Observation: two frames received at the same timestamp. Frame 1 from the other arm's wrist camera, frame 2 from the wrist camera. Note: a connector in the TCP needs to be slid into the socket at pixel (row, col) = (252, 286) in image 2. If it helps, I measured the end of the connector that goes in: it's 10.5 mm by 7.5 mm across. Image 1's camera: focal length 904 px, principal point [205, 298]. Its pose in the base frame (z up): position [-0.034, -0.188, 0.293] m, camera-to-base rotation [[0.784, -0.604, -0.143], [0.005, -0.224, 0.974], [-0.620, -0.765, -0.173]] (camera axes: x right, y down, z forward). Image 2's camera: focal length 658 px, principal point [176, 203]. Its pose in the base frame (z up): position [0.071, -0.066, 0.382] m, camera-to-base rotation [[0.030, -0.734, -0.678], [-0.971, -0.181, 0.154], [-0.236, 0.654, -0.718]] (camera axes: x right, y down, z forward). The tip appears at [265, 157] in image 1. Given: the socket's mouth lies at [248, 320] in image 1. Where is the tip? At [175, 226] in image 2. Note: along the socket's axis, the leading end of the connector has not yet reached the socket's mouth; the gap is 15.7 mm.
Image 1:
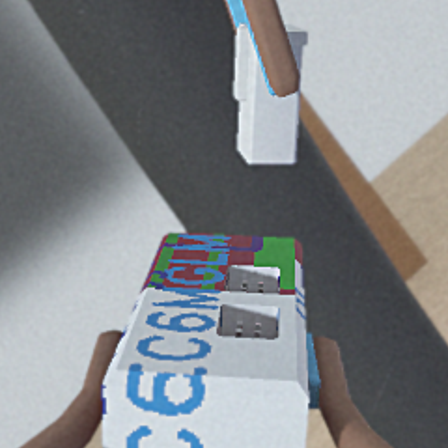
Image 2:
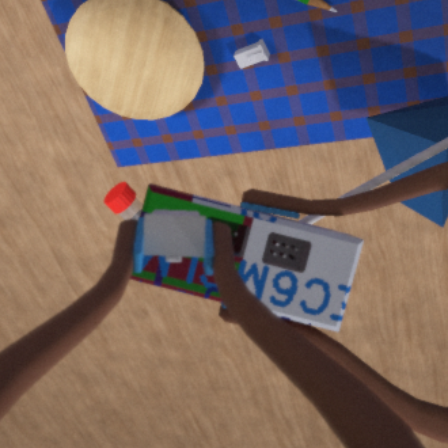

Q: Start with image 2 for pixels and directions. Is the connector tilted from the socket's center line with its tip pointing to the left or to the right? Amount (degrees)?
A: 1 degree right
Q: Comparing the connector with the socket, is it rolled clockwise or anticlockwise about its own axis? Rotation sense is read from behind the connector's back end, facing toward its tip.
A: Anticlockwise
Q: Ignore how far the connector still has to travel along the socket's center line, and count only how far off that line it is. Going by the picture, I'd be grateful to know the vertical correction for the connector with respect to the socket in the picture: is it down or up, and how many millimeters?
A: Down, 7.9 mm
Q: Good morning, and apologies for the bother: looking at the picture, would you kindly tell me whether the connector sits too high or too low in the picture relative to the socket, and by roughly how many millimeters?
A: Too high, by 7.9 mm
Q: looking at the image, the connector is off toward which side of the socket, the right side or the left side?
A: the left side
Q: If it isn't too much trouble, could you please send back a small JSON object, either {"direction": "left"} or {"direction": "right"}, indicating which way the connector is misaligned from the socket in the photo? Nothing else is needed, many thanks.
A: {"direction": "left"}
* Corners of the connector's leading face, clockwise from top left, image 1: [237, 149], [282, 149], [296, 164], [248, 164]
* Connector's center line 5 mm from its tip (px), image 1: [267, 125]
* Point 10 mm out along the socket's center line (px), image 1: [252, 250]
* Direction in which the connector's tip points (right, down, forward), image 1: [-0.03, 0.93, 0.37]
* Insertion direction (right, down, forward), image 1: [-0.03, 0.93, 0.38]
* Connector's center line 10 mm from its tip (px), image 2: [175, 231]
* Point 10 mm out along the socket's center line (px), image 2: [293, 258]
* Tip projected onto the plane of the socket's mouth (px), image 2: [176, 221]
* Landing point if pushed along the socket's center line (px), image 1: [260, 251]
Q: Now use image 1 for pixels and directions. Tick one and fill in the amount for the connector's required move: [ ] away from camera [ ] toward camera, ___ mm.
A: Toward camera, 28.8 mm
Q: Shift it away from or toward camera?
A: Toward
